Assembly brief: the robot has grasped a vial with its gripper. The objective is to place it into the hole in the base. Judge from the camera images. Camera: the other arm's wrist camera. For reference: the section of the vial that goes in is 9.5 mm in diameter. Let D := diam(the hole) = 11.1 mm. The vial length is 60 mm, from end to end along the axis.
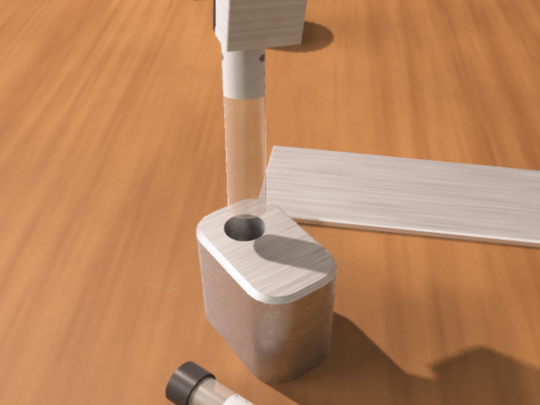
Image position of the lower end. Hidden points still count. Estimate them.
[247, 211]

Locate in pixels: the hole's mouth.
[244, 227]

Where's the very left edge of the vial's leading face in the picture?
[230, 212]

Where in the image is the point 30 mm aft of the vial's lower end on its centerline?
[244, 91]

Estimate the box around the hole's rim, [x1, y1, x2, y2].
[223, 214, 265, 241]

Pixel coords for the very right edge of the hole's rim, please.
[265, 226]

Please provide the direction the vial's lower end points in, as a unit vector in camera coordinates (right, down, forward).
[-0.03, 0.88, 0.48]

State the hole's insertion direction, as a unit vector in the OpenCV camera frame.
[-0.03, 0.72, 0.69]

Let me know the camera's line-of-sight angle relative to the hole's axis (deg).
49.6°

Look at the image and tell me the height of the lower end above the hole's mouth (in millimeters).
8.3 mm

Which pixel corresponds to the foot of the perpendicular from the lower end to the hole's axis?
[243, 202]

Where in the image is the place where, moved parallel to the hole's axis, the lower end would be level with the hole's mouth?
[248, 236]

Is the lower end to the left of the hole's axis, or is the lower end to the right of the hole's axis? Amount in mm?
Right, 0.8 mm

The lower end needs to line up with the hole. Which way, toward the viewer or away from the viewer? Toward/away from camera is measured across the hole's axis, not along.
Away

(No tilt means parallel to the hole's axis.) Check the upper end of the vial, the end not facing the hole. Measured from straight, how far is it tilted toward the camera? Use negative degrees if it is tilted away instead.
-15.2°

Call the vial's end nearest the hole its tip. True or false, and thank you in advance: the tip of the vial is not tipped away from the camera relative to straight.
True

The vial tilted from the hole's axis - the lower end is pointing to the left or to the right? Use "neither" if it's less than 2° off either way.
neither

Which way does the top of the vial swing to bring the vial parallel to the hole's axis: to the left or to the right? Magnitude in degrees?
Left, 1.1°
